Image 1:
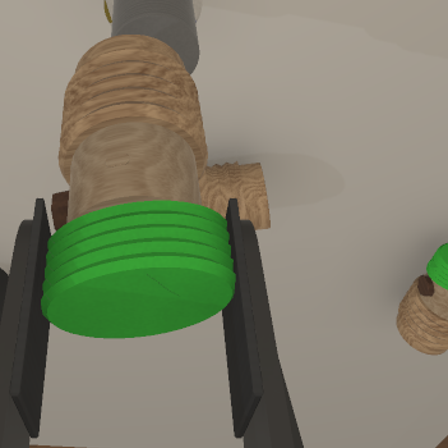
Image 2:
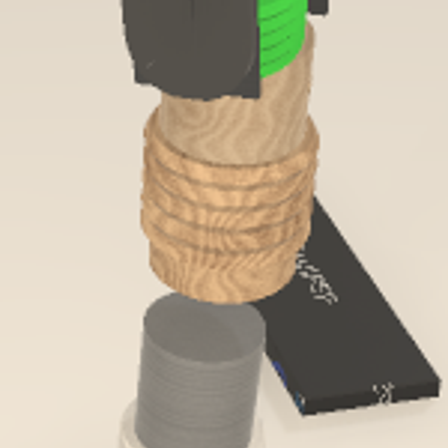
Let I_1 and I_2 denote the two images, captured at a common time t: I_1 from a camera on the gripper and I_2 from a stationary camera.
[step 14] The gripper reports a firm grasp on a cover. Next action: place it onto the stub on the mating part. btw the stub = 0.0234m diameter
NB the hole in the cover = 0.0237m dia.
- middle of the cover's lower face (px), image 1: (130,80)
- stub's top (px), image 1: (154,54)
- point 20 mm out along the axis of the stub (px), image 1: (156,102)
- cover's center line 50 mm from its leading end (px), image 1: (136,248)
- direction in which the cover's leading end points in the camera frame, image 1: [-0.03, -0.64, 0.76]
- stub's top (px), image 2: (205,324)
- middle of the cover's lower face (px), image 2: (222,260)
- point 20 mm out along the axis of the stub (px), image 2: (215,237)
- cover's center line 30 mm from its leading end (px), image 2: (232,123)
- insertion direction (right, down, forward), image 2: [-0.06, 0.79, 0.61]
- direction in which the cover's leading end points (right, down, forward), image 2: [-0.02, 0.78, 0.63]
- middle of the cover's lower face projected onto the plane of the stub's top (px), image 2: (216,307)
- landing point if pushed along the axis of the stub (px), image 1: (131,55)
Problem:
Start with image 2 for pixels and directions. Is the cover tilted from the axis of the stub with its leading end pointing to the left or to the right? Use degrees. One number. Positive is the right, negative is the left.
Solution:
2
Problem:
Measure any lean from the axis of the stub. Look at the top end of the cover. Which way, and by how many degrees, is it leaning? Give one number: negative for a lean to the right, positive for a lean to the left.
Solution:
+2°
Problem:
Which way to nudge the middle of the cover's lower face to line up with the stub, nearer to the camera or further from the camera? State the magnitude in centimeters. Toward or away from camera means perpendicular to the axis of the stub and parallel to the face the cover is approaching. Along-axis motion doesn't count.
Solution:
nearer, 0.59 cm
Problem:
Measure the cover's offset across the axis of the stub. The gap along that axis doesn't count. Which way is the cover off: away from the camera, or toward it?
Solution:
away
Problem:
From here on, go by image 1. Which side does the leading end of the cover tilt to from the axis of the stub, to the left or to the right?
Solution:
left
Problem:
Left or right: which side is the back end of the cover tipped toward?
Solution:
Right
